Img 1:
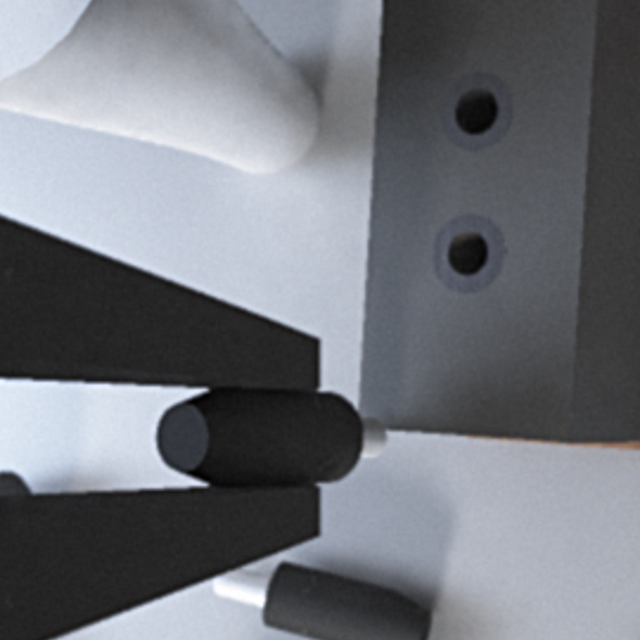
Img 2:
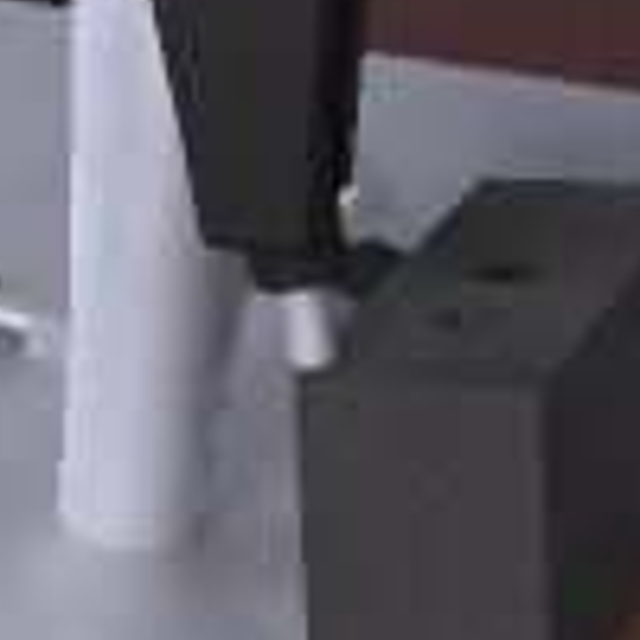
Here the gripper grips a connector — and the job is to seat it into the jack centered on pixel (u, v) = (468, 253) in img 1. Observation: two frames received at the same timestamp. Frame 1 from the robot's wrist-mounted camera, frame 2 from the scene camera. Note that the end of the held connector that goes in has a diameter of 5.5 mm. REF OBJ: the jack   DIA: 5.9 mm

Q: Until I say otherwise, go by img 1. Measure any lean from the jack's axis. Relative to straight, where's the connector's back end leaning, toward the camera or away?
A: It's leaning away from the camera.
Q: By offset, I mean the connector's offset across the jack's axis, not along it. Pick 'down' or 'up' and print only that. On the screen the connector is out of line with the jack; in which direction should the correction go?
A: up
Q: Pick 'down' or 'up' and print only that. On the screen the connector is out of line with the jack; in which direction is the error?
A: down
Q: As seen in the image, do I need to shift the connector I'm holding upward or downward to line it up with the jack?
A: upward
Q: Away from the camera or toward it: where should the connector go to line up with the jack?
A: Toward it
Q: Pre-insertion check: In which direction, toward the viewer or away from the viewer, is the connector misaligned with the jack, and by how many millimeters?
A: Away from the viewer, 8.8 mm
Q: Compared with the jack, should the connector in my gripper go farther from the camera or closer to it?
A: It should go closer to the camera.
